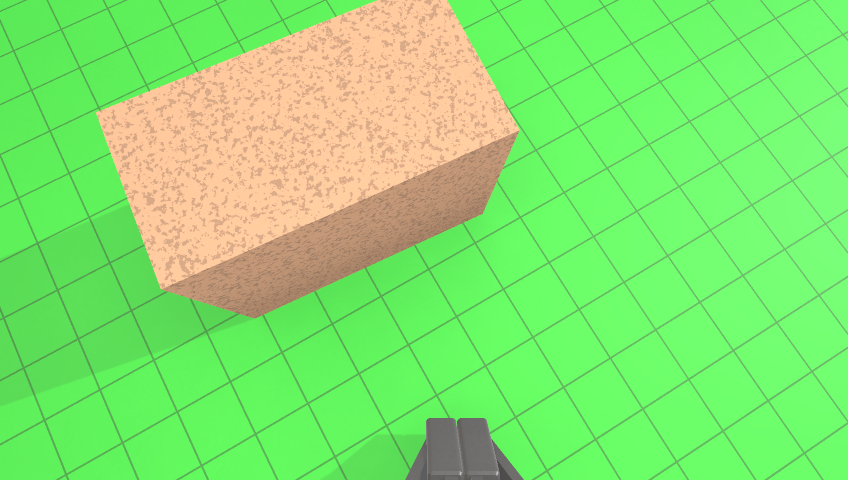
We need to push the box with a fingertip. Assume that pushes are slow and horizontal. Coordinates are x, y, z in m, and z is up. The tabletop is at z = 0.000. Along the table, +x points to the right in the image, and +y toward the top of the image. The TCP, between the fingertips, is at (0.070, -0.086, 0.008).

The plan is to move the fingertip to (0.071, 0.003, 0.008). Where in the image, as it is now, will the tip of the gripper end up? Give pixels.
(456, 107)

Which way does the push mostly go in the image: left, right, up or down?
up

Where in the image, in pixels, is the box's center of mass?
(331, 174)

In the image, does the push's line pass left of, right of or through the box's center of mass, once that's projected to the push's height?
Right of it

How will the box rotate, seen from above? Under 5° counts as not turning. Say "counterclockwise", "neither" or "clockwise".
counterclockwise

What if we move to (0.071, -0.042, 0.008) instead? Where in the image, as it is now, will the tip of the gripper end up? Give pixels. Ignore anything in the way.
(460, 266)
